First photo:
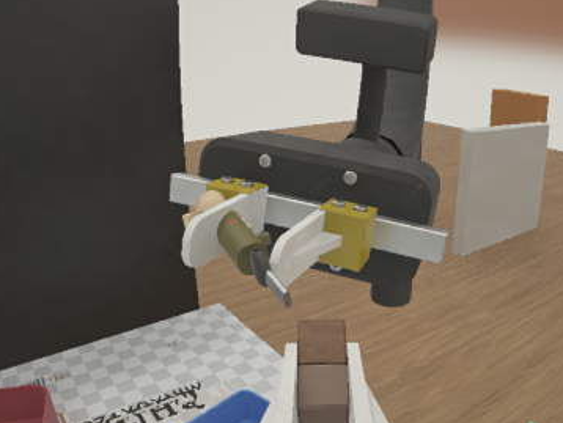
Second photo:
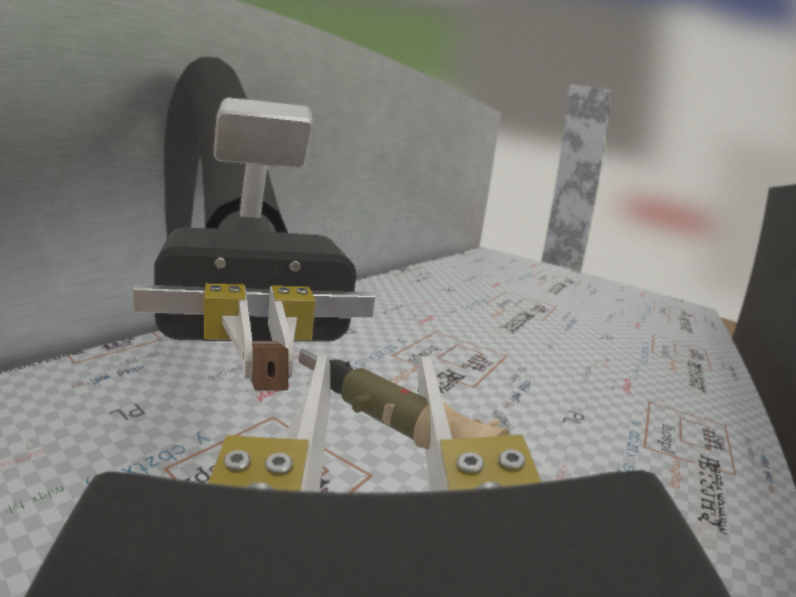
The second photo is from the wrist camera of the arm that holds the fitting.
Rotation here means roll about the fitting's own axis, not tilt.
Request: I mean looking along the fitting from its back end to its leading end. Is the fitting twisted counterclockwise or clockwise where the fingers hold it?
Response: Clockwise
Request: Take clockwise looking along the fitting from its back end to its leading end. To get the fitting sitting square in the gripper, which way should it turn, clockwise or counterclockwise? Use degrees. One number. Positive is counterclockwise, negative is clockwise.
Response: 13
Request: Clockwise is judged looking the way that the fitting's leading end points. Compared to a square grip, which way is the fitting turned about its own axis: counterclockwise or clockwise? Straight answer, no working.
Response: Clockwise
